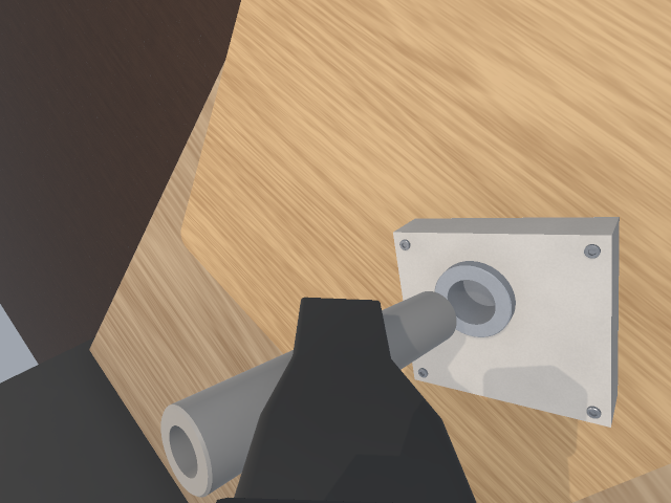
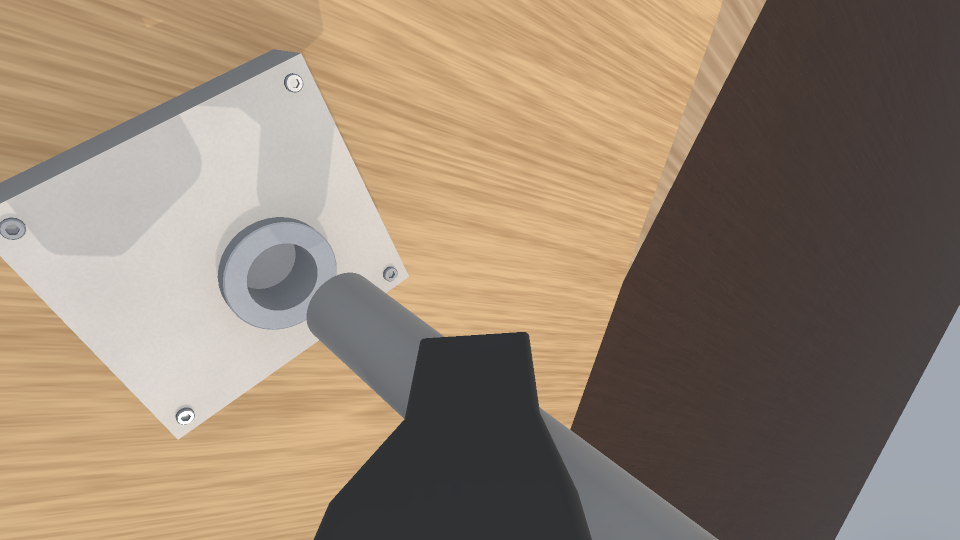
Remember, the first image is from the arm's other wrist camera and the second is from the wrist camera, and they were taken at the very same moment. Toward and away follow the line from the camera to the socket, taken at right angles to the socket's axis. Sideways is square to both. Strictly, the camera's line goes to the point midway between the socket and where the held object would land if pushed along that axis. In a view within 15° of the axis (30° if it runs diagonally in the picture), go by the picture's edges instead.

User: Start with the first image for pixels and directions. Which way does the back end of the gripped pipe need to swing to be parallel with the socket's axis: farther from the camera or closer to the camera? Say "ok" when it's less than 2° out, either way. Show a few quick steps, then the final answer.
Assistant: Tip at [432, 316]
50 mm back along its center line: [343, 364]
If it were straight, that would be at [357, 395]
The difference has a component of 9.7 px closer to the camera
At about 2.25 px/mm, that's 9.7 / 2.25 = 4.3 mm
Its back end leans asin(4.3 / 50) = 5° that way, so its tip points farther from the camera
Final answer: Farther

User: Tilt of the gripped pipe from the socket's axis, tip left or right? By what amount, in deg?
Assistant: Right, 10°
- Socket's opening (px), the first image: [470, 302]
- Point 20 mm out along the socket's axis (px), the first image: [450, 325]
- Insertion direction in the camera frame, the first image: [0.59, -0.34, 0.73]
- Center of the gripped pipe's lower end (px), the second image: [340, 306]
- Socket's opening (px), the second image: [283, 277]
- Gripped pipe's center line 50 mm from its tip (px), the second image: [471, 415]
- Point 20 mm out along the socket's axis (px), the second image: [310, 303]
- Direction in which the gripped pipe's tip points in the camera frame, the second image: [-0.68, -0.41, 0.61]
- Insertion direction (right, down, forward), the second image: [-0.59, -0.32, 0.74]
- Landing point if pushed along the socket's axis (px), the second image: [307, 277]
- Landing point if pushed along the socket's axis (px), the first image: [456, 291]
